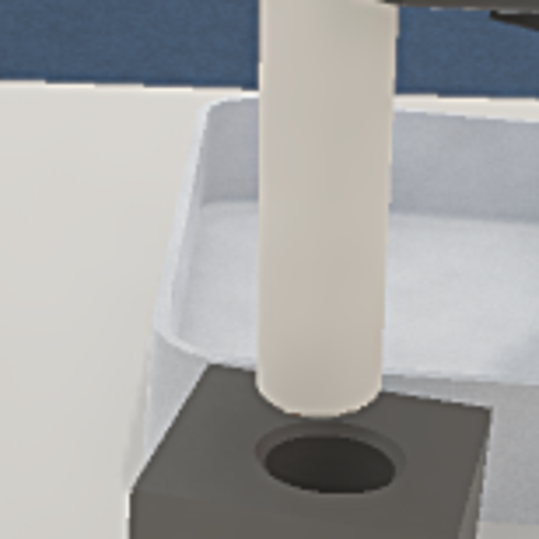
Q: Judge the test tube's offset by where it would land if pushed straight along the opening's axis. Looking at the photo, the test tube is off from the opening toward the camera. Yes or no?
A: No

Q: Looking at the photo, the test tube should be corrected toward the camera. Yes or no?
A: Yes

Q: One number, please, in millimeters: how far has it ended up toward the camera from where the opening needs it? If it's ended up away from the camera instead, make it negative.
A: -4 mm

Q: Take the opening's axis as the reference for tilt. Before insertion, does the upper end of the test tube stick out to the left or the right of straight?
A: left

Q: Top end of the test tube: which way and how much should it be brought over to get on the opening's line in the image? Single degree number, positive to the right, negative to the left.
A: 3.5°

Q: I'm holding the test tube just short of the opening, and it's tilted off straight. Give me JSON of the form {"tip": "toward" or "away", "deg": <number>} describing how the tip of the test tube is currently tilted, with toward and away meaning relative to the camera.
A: {"tip": "away", "deg": 7.8}

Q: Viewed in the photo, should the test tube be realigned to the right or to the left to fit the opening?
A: Right

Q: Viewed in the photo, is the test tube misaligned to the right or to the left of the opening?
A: Left
